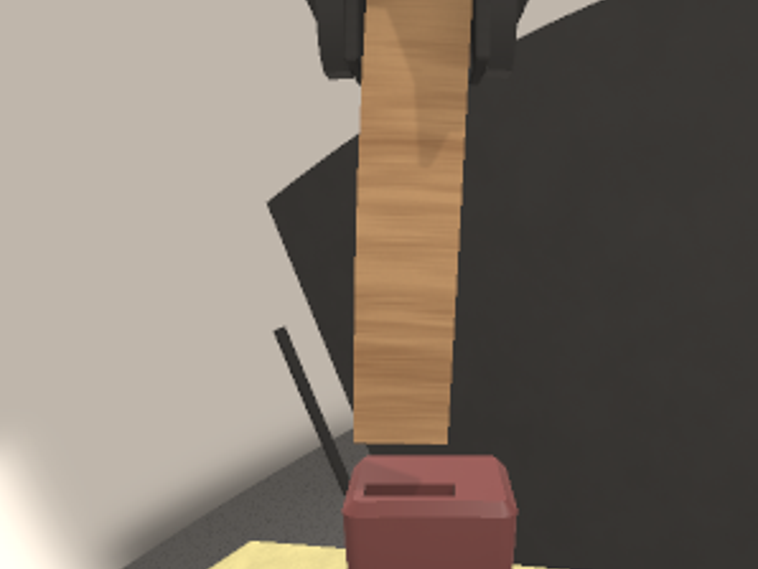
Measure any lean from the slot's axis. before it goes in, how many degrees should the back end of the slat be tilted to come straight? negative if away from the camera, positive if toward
+2°
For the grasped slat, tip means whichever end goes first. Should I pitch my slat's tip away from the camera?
Yes.
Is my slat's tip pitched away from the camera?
No.
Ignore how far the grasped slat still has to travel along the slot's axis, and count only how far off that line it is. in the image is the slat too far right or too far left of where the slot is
too far left
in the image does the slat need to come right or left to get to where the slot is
right
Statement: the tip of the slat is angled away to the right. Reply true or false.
false
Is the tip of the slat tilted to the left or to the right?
The tip is tilted to the left.
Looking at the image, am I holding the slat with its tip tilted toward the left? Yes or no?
Yes
